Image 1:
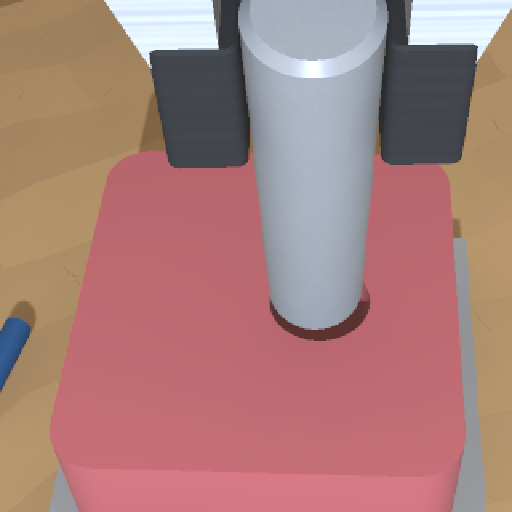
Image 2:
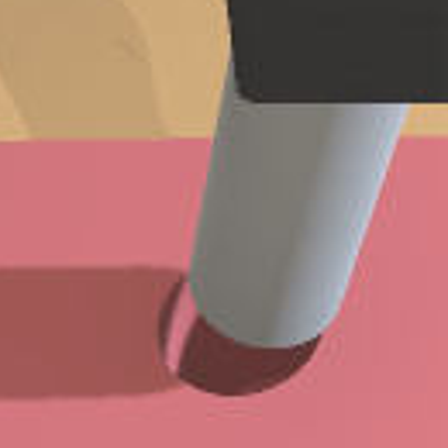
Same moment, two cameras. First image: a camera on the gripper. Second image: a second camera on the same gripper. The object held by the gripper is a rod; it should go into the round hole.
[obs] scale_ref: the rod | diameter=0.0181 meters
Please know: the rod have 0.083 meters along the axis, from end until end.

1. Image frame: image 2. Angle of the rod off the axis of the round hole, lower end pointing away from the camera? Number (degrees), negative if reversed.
5
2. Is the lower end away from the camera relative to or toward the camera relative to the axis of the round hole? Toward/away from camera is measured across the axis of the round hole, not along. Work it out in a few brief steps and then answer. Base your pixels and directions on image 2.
Image 2: lower end at (264, 287), round hole at (240, 321)
Image 1: lower end at (315, 289), round hole at (319, 300)
Let g be the gap along the axis, d the offset away from image 2's camera, and s the offset to the right in image 2
s ≈ 3.9 mm
In image 2 it looks 3.0 mm out along the axis: 0.54 g + 0.84 d - 0.01 s = 3.0
In image 1 it looks -0.8 mm across the axis (right is positive): 0.96 d + 0.29 s = -0.8
Solving: g = 8.8 mm, d = -2.0 mm
So: toward
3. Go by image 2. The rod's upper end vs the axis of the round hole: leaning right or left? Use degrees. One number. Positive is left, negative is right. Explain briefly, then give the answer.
Lower end at (264, 287)
30 mm back along its center line: (305, 132)
If it were straight, that would be at (220, 129)
The difference has a component of 80.9 px right
At about 9.84 px/mm, that's 80.9 / 9.84 = 8.2 mm
Its upper end leans asin(8.2 / 30) = 16° that way, so its lower end points left
So: -16
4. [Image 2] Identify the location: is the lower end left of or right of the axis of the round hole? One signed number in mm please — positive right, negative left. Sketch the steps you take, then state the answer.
Lower end at (264, 287), round hole at (240, 321)
Gap along the axis ≈ 8.8 mm
Pushed straight in, it lands at (275, 326)
Its miss has a component of 32.1 px right
Scale that way ≈ 8.26 px/mm
Offset = 32.1 / 8.26 = 3.9 mm
So: 3.9
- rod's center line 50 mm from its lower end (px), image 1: (314, 153)
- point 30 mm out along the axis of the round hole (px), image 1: (318, 194)
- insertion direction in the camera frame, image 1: [0.02, 0.61, 0.79]
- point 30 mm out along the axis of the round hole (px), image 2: (195, 176)
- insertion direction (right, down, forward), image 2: [0.11, 0.54, 0.84]
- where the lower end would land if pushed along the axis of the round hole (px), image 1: (315, 317)
